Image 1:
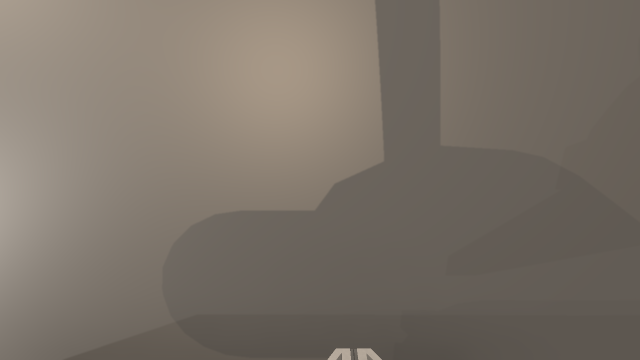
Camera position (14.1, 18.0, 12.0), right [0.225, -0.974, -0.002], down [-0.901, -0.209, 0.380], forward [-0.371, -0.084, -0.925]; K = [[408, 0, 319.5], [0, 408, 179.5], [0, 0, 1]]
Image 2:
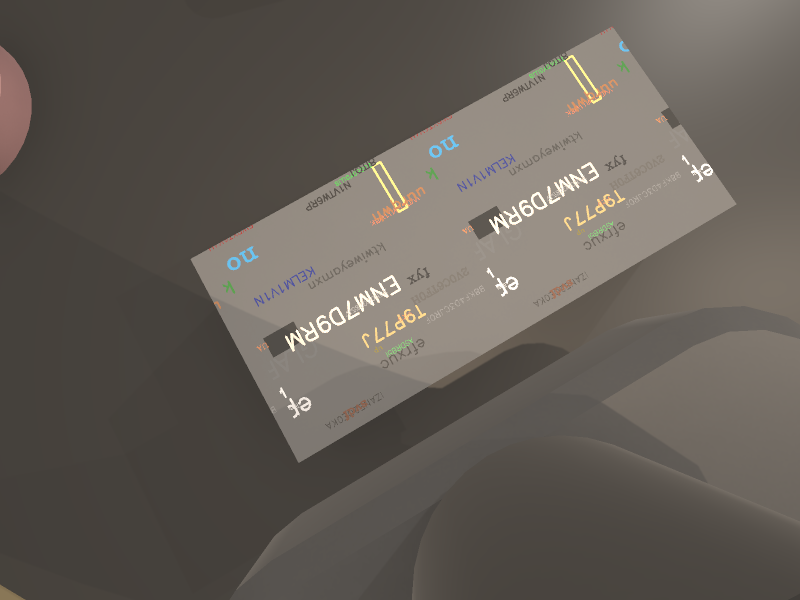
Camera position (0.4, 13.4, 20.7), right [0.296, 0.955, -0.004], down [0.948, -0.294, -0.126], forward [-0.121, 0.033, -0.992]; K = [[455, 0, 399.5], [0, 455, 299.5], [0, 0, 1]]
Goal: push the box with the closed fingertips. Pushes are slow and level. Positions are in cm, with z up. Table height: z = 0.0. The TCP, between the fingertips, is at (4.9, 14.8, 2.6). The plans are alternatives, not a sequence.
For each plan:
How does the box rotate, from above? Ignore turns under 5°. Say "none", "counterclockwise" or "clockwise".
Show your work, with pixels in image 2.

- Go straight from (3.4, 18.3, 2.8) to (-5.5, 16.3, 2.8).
Center of mass: (456, 248)
Path: (548, 395) to (428, 198)
The line of the push goes through the center of mass.
That leaves almost no lever to turn it.
Answer: none

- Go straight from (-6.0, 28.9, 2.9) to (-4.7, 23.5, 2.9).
Center of mass: (456, 248)
Path: (712, 100) to (601, 163)
The line of the push goes through the center of mass.
That leaves almost no lever to turn it.
Answer: none
